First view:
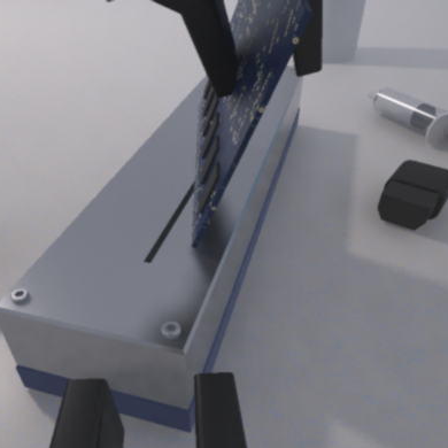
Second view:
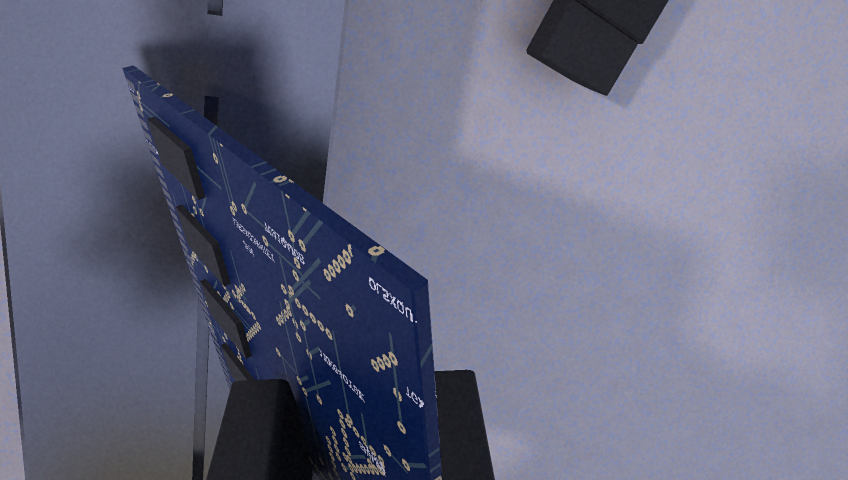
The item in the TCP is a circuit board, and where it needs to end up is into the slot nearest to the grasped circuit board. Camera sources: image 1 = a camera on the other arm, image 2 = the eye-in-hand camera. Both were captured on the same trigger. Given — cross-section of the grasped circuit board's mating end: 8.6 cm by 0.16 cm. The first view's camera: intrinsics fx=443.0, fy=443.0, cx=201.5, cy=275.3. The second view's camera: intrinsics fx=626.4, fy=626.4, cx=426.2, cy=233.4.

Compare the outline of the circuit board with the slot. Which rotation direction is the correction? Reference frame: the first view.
Clockwise
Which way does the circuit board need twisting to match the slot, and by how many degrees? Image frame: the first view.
Clockwise, 17°
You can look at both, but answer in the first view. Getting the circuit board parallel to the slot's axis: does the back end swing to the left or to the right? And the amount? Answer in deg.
20 degrees left
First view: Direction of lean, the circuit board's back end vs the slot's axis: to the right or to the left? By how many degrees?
20 degrees right
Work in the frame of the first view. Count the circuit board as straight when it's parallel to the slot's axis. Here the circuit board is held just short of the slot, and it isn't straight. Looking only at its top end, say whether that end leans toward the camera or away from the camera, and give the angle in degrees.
Toward the camera, 8°
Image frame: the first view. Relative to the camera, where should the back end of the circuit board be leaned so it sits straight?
Away from the camera
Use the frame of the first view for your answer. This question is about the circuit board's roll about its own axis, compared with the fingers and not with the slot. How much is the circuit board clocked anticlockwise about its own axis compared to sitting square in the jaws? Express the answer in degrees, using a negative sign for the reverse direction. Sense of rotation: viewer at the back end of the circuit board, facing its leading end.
2
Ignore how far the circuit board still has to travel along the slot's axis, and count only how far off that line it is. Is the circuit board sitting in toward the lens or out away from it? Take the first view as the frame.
out
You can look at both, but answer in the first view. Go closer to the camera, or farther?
Closer.
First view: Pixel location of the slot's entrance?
(192, 189)
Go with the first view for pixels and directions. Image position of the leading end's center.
(197, 166)
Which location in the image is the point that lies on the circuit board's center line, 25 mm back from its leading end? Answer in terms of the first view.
(222, 105)
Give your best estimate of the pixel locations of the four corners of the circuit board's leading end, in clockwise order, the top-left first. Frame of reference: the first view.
(198, 110), (201, 111), (196, 244), (191, 242)
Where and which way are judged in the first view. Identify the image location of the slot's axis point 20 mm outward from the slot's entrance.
(190, 136)
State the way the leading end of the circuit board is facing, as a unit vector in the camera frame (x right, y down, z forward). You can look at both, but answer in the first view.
[-0.34, 0.62, 0.71]
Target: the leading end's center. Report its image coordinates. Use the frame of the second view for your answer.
(203, 297)
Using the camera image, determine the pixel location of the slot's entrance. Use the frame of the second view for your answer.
(203, 318)
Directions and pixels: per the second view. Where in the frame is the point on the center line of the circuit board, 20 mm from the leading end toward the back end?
(250, 356)
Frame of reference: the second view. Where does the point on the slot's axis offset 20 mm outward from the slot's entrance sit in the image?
(202, 380)
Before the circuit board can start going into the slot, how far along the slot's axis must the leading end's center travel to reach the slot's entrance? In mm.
5.5 mm
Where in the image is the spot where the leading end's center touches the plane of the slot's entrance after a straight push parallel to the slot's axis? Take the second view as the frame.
(203, 283)
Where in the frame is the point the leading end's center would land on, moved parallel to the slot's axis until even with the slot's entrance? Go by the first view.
(197, 179)
